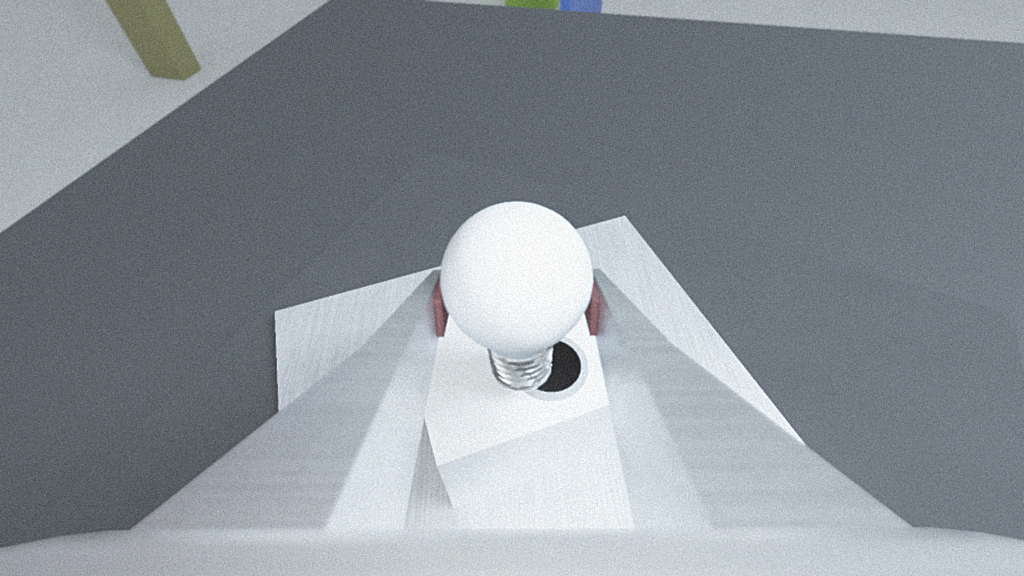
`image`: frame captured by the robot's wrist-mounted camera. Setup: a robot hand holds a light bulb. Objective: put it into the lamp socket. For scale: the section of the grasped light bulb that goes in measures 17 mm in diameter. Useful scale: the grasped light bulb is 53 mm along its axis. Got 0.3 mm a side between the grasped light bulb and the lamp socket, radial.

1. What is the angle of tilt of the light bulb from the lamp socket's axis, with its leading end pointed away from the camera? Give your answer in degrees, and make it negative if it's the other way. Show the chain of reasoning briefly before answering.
If it were straight, the light bulb would be seen about 32° from end-on
It's seen about 30° from end-on
Its top leans 32 - 30 = 2° toward the camera, so its leading end points away from the camera
Final answer: 2
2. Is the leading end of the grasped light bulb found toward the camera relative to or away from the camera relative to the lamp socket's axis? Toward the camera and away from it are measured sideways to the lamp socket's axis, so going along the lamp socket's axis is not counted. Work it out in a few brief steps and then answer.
Leading end at (520, 365), lamp socket at (550, 364)
Gap along the axis ≈ 4.2 mm
Pushed straight in, it lands at (521, 373)
Its miss has a component of 9.5 px toward the camera
Scale that way ≈ 3.07 px/mm
Offset = 9.5 / 3.07 = 3.1 mm
Final answer: Toward
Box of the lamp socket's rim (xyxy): [519, 339, 581, 392]
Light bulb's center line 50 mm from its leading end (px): (513, 233)
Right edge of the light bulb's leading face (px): (549, 365)
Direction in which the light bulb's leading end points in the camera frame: [0.04, 0.63, 0.77]
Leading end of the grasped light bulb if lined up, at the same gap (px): (550, 356)
